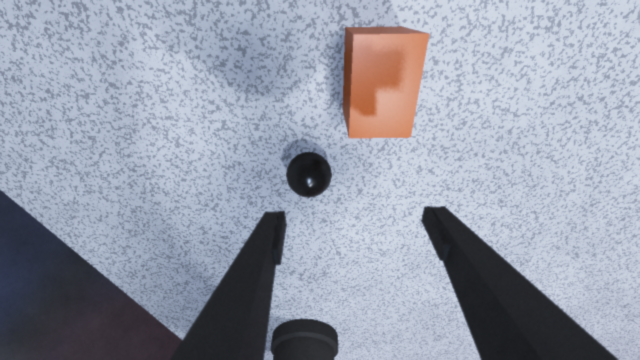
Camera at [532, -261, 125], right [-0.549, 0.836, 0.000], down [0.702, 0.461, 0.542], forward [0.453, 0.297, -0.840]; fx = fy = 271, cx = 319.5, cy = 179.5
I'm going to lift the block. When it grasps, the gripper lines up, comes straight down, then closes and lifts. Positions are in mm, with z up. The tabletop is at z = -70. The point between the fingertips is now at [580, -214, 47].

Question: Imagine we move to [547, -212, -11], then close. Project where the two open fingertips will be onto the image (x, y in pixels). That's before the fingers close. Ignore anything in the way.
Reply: [334, 100] and [437, 96]

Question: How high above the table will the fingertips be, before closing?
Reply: 59 mm

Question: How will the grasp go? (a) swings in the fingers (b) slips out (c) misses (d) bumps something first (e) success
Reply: c

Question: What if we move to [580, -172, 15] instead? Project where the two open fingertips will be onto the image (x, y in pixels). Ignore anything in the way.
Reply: [362, 210] and [461, 207]

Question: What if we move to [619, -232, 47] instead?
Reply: [203, 258] and [324, 254]

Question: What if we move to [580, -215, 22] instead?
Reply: [291, 180] and [403, 176]

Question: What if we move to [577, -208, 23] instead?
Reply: [307, 182] and [420, 179]

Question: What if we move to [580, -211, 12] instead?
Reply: [299, 173] and [404, 169]

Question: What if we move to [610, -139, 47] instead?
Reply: [386, 316] and [487, 314]

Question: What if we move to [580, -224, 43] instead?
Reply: [264, 199] and [399, 195]
